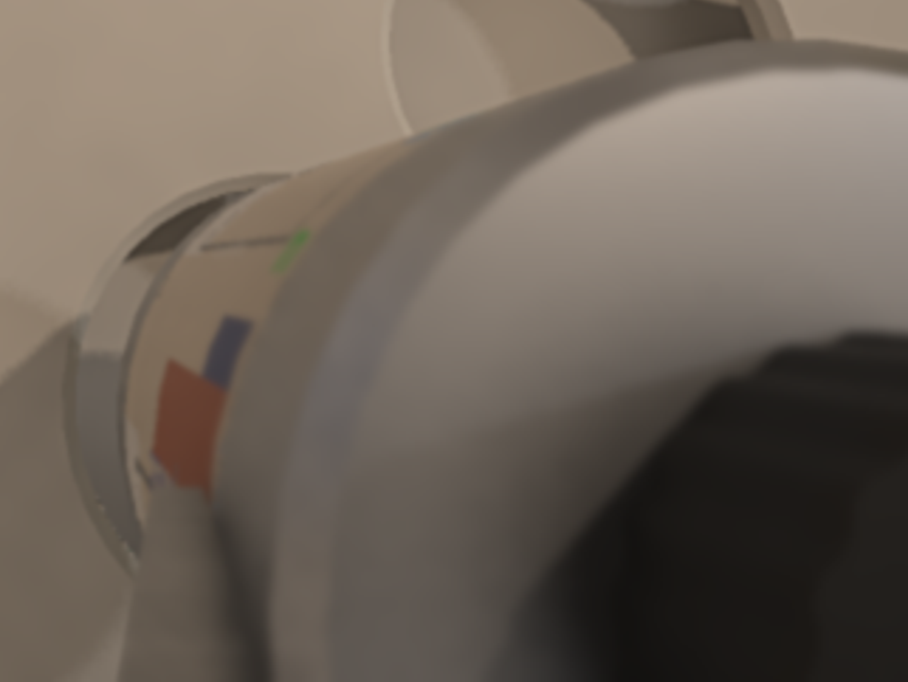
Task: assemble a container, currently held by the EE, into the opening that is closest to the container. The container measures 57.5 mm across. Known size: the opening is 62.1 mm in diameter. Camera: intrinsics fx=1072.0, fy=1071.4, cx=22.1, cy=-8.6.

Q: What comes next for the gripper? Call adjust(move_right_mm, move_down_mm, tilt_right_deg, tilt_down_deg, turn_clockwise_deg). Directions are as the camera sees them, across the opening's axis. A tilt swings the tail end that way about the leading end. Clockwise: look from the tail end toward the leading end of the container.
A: adjust(-0.8, 1.2, 0, -1, 0)
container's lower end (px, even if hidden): (358,417)
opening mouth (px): (289,402)
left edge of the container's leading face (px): (132,417)
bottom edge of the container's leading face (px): (377,671)
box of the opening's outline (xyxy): [77, 188, 504, 641]
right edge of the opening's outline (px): (503,402)
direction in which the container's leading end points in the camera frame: [-0.01, 0.25, 0.97]
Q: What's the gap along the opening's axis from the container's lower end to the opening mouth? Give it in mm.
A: Unclear from nearly end-on: roughly 17 to 35 mm. A side view would help.
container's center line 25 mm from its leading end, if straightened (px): (438,446)
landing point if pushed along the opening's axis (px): (294,394)
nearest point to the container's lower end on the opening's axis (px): (352,427)
